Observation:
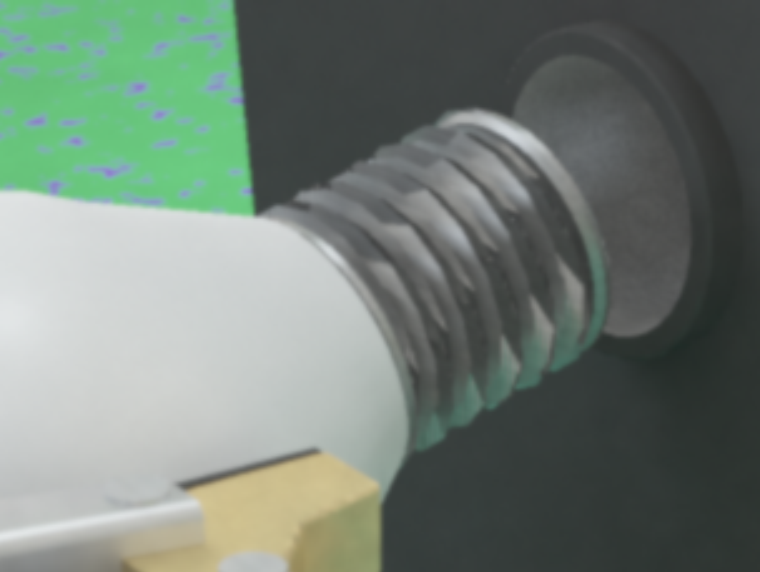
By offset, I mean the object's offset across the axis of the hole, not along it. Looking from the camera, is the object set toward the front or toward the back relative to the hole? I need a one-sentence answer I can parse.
It is set toward the front.
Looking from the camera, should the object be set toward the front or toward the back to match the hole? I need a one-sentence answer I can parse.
It should be set toward the back.
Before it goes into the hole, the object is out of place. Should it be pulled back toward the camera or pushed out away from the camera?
Pushed out
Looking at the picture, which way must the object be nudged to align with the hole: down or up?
Up
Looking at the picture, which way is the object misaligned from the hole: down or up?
Down
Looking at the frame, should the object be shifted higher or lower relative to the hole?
Higher
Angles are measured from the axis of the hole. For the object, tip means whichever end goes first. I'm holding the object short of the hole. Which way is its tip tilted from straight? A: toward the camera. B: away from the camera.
A
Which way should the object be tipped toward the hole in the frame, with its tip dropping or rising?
dropping
